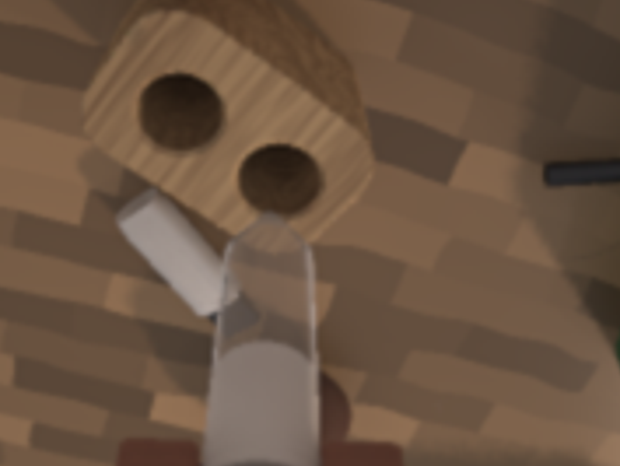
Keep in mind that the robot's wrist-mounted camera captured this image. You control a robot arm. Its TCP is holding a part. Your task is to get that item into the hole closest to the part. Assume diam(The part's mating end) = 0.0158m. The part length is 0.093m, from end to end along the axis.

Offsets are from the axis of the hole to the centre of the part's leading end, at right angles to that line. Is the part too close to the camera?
Yes.
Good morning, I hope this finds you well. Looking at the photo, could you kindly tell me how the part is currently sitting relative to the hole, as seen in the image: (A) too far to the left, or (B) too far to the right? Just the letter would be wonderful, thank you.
A
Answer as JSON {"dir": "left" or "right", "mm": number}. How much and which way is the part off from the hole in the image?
{"dir": "left", "mm": 1.7}
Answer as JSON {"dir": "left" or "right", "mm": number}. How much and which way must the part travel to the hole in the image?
{"dir": "right", "mm": 1.7}
